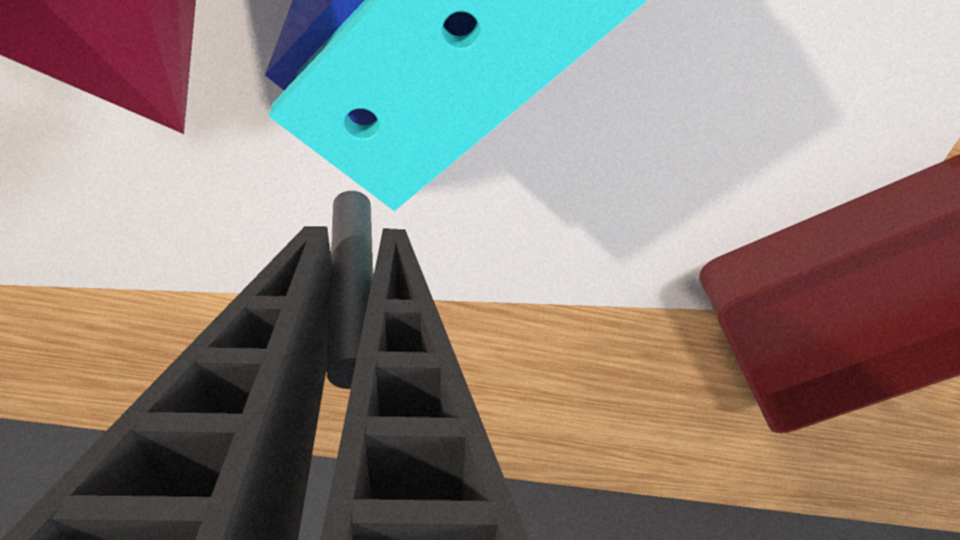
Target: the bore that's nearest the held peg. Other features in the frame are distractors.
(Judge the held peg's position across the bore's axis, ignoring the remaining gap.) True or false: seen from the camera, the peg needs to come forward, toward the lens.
True

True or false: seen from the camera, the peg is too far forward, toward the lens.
False

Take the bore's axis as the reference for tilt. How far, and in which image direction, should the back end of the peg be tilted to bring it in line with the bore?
4° to the left
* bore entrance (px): (361, 124)
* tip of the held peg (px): (352, 205)
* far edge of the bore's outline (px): (359, 138)
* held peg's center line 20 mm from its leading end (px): (351, 275)
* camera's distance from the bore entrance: 15.5 cm
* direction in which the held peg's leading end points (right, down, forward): [-0.14, -0.67, 0.73]
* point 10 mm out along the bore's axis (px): (358, 148)
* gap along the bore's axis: 29.1 mm
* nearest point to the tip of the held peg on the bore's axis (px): (352, 200)
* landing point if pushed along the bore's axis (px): (361, 129)
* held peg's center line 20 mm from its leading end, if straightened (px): (343, 275)
